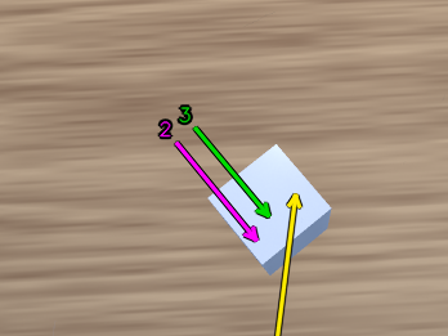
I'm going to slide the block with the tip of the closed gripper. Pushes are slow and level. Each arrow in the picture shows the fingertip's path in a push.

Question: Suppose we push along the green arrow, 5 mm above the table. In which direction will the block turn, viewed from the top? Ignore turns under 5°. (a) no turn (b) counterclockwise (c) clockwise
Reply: a
